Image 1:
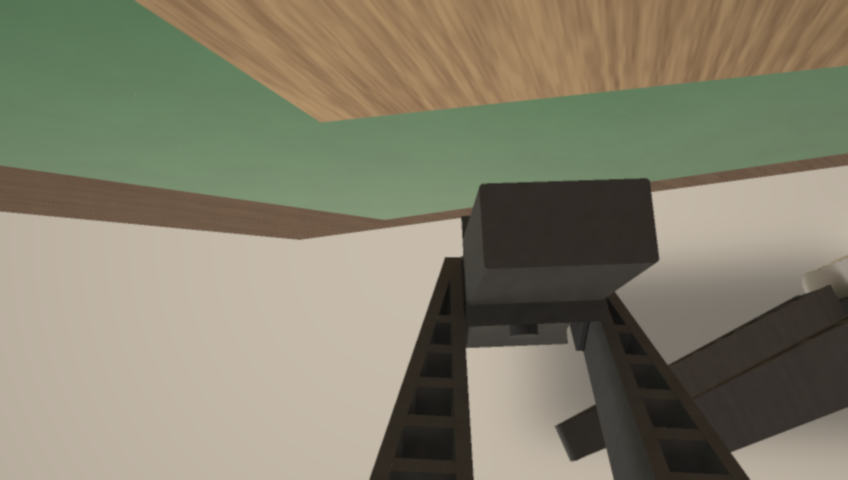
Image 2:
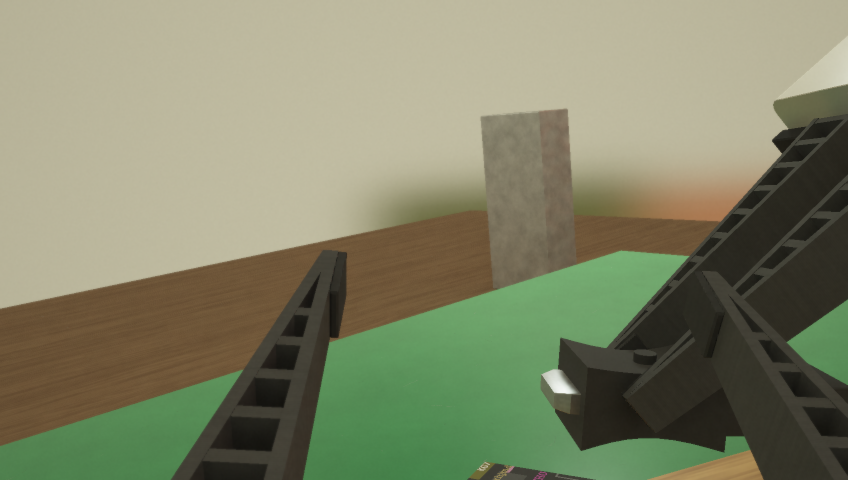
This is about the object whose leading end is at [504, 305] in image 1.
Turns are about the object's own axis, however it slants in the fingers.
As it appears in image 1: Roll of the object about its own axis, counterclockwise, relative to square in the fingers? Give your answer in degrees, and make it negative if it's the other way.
5
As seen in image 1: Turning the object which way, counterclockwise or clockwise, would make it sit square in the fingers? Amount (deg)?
5° clockwise
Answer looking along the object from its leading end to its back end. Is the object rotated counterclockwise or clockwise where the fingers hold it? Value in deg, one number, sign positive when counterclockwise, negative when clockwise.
-5
